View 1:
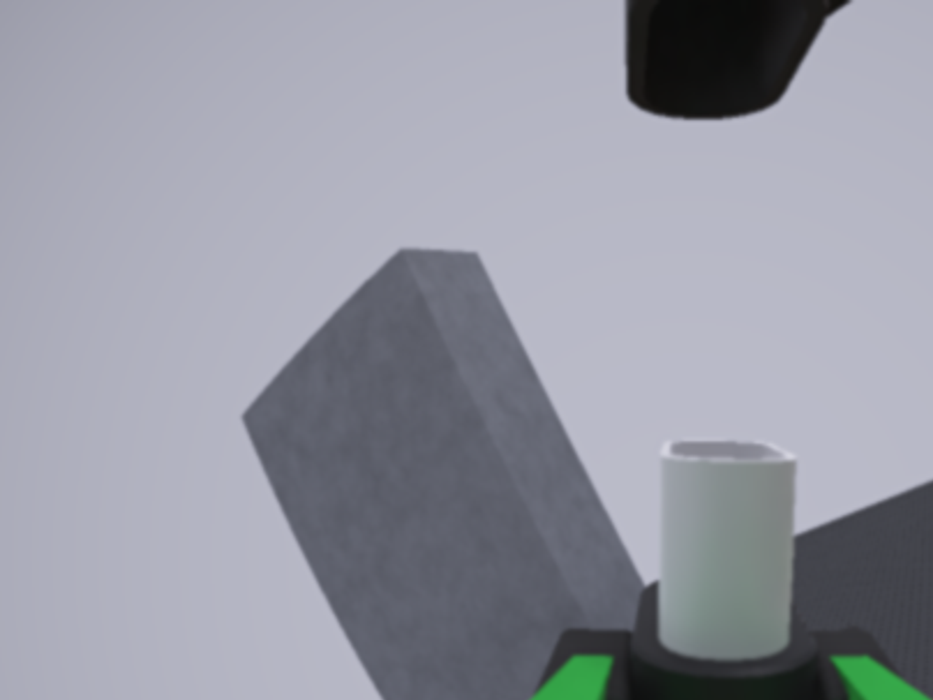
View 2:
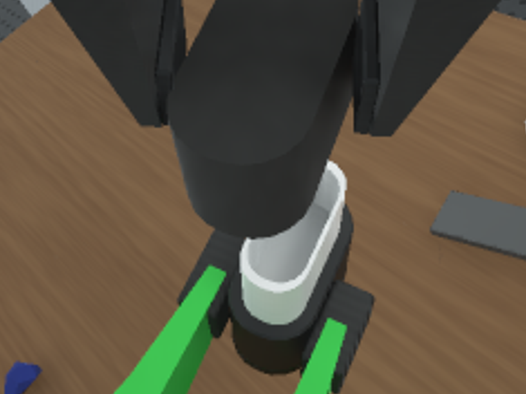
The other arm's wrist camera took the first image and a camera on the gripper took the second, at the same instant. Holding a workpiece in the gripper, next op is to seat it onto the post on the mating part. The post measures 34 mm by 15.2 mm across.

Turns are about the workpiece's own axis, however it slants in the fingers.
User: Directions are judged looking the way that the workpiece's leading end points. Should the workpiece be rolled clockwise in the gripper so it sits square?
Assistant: no
